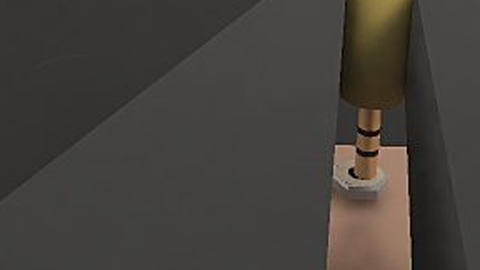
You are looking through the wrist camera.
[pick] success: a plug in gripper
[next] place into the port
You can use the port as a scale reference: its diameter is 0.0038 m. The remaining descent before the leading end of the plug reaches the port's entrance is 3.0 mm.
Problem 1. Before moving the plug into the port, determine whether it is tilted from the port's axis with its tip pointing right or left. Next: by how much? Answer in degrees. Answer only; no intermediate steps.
0°

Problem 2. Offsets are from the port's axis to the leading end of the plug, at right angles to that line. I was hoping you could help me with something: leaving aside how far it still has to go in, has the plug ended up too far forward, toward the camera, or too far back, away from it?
forward

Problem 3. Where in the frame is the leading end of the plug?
(365, 175)

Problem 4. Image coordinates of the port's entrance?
(359, 173)

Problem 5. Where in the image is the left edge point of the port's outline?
(348, 171)

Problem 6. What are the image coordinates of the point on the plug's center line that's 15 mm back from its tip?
(372, 87)

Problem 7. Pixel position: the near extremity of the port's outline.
(359, 179)

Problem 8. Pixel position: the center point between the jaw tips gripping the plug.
(376, 20)

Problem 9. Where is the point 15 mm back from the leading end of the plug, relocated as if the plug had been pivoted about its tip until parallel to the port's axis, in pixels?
(372, 87)

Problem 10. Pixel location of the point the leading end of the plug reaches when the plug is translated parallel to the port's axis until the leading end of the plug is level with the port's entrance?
(363, 192)

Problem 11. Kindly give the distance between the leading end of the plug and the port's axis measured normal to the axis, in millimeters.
5
